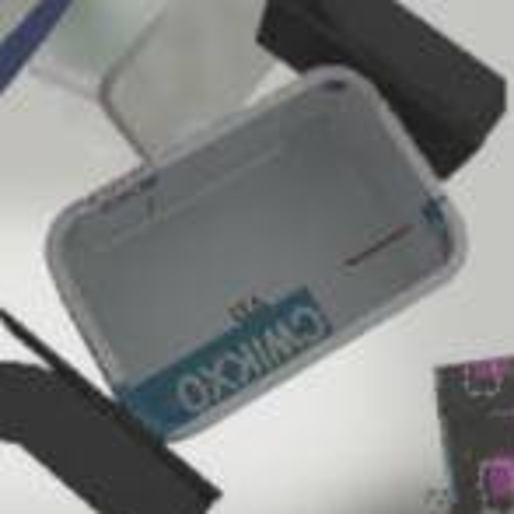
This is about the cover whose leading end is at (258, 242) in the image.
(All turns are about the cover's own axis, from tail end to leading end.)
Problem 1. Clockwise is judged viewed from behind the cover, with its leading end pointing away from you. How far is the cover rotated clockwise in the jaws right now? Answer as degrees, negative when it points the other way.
-21

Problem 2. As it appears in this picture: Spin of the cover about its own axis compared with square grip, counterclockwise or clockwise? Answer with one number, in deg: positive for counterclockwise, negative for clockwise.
-21

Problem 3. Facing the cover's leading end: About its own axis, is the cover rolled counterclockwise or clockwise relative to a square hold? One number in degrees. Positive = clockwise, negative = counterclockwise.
21

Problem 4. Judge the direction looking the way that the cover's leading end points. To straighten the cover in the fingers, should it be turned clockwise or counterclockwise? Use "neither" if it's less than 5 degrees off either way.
clockwise
